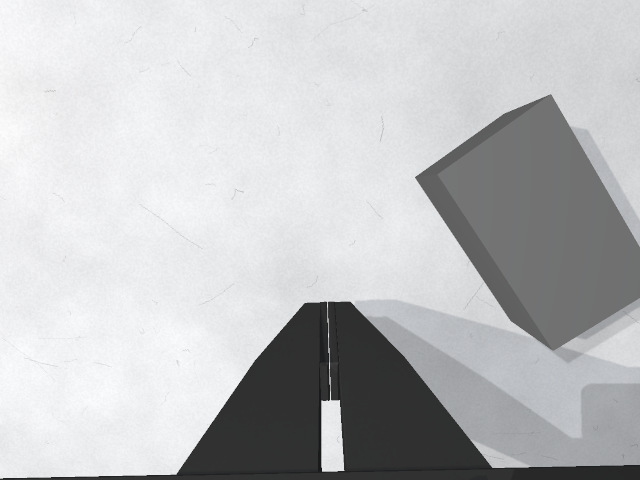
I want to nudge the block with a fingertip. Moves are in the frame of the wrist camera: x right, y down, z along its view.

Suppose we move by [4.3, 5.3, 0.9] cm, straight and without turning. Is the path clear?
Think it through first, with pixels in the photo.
Path of the gripper's tip: [327, 316] to [451, 464]
Height above the table: 1.3 cm to 1.2 cm
Nothing is in the way.
Answer: Yes
